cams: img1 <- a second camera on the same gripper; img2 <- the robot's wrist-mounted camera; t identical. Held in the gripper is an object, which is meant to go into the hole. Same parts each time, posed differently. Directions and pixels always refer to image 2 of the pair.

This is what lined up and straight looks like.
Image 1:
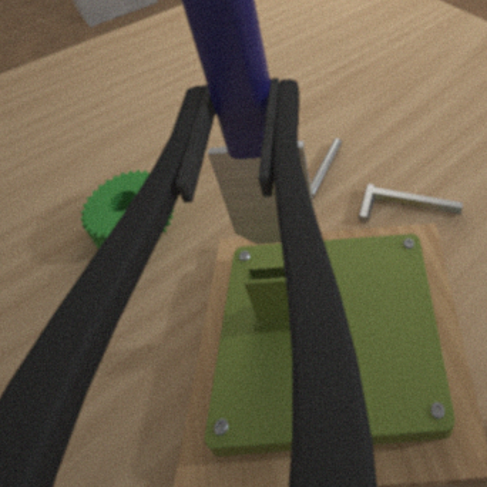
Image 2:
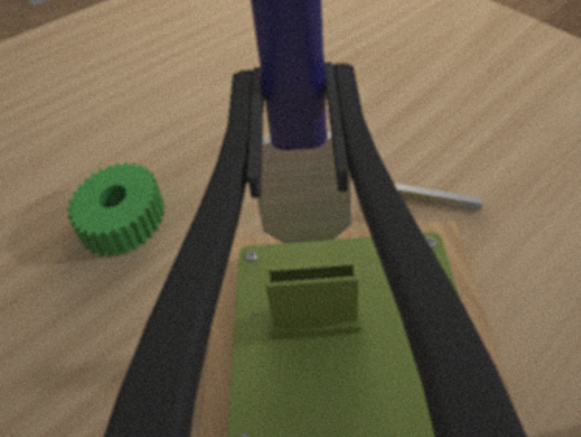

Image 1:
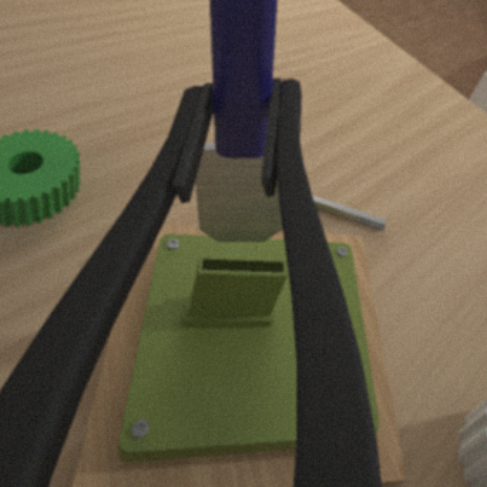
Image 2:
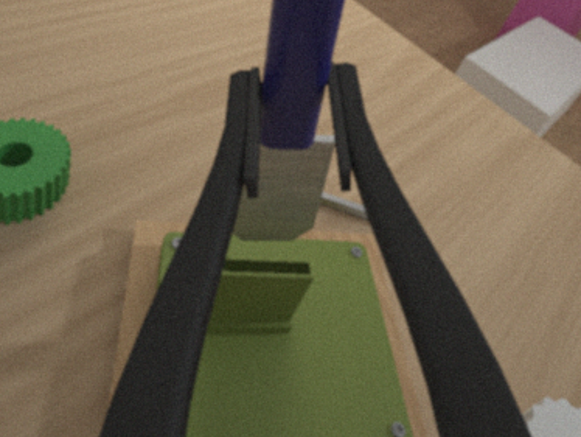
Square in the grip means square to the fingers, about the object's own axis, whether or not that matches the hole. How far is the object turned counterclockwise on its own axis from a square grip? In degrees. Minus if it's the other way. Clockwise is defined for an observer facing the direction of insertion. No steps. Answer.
+2
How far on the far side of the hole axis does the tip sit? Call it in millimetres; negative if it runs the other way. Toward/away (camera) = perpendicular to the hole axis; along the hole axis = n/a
+0.7
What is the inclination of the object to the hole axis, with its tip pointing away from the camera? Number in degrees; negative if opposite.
+5
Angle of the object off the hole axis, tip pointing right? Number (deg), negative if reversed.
+8
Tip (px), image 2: [267, 239]
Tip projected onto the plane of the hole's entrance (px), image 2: [258, 259]
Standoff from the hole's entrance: 11.1 mm

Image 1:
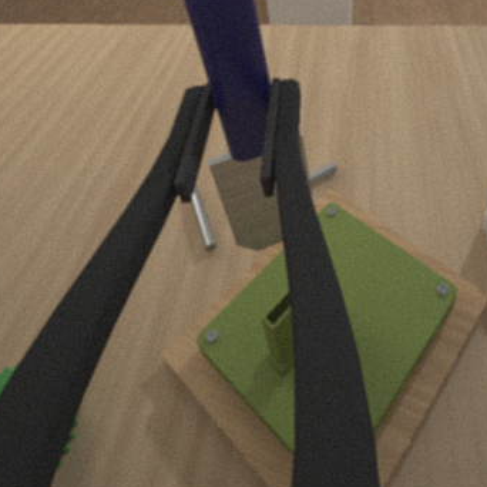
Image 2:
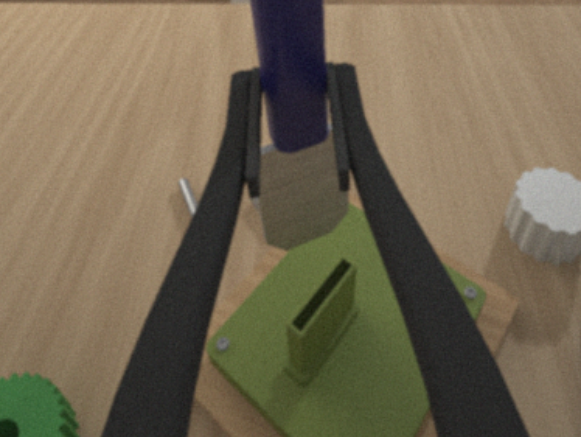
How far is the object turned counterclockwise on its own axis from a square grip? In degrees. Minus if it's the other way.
+20
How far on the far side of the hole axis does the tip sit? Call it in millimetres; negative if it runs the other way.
+3.6
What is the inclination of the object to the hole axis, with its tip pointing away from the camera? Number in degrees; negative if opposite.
0
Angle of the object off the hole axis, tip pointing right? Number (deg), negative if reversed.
+2
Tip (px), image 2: [308, 240]
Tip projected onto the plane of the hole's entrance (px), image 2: [309, 282]
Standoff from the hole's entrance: 24.8 mm

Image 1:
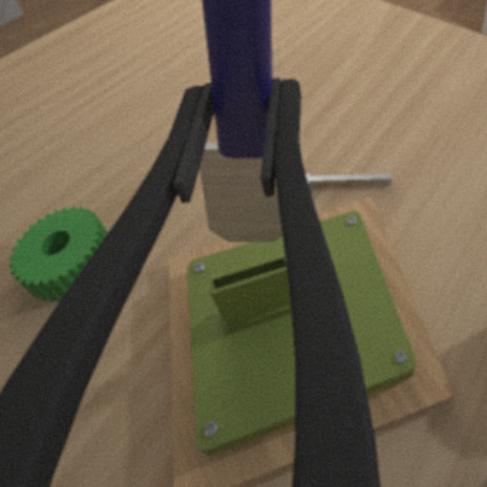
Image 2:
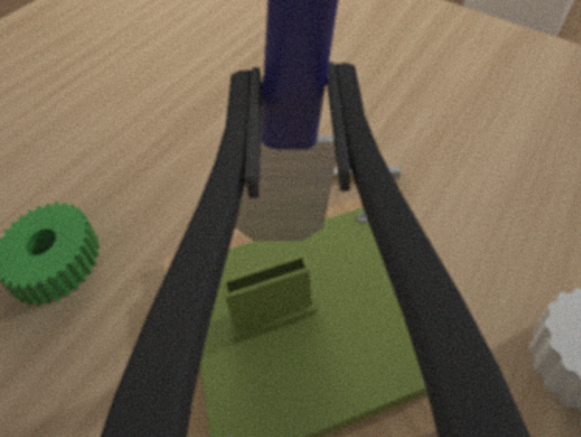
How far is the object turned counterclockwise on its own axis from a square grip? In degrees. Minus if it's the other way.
0
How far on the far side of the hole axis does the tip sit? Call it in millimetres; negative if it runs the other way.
-4.8
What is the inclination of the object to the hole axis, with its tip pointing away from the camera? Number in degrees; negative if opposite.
-2
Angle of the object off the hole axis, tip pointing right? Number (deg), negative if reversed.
-8
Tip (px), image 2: [277, 239]
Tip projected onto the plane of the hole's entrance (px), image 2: [284, 284]
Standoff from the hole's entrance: 30.4 mm

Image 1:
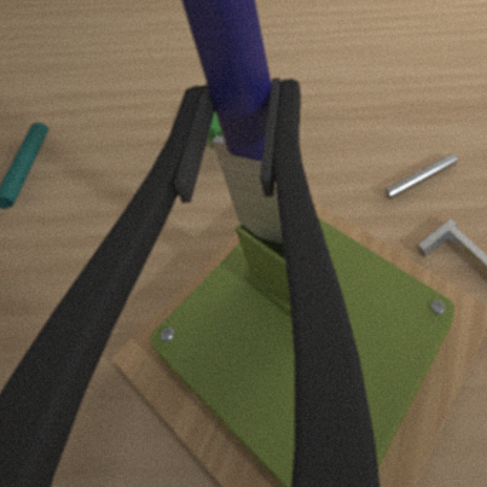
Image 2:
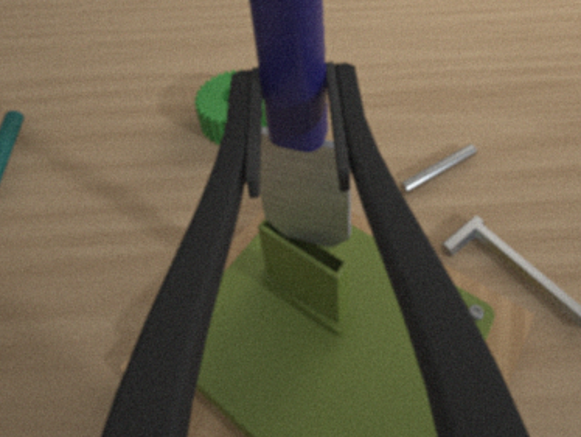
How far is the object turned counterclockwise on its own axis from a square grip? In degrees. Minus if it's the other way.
-21
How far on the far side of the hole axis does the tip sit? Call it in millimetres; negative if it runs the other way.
+0.6
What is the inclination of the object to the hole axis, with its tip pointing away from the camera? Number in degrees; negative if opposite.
0
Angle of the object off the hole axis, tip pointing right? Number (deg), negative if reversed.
0
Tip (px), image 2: [308, 240]
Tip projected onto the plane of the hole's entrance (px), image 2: [308, 240]
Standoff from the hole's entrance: 0.2 mm
